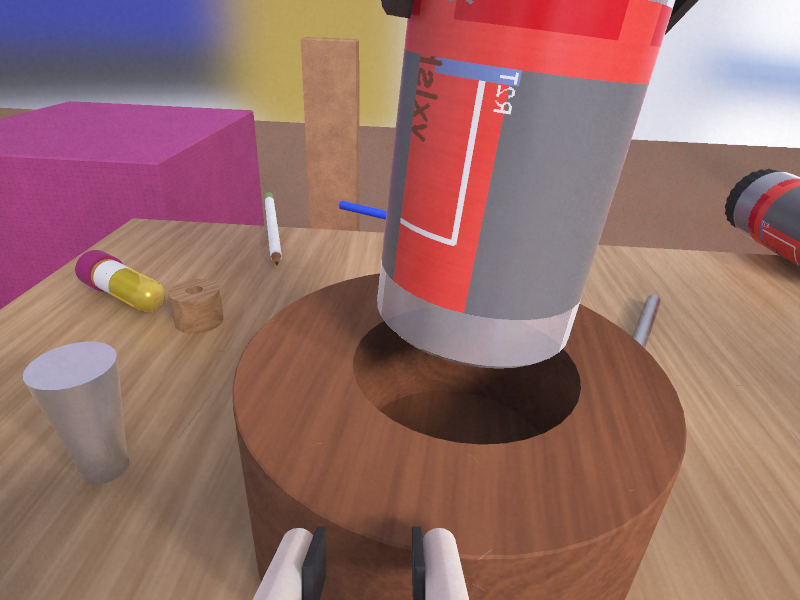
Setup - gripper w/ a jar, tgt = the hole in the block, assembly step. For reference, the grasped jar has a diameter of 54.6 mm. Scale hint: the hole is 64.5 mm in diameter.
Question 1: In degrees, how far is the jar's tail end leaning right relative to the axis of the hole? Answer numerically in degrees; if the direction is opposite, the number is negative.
4
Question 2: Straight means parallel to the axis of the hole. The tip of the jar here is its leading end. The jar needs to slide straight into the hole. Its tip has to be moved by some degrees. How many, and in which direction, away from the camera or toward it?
2 degrees, away from the camera.
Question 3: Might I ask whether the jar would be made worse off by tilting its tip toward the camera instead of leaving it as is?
Yes
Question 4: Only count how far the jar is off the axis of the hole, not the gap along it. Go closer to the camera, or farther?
Closer.
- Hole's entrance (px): (464, 362)
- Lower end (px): (470, 316)
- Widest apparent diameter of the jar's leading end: 179 px
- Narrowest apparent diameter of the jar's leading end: 84 px
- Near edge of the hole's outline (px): (455, 442)
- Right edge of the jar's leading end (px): (559, 333)
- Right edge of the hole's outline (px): (579, 378)
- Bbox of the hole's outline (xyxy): [353, 307, 580, 444]
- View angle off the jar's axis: 62°
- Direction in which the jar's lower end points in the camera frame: [-0.12, 0.88, 0.47]
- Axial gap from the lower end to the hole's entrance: 0.0117 m
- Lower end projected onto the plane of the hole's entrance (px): (466, 350)
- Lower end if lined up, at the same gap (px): (469, 328)
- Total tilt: 5°
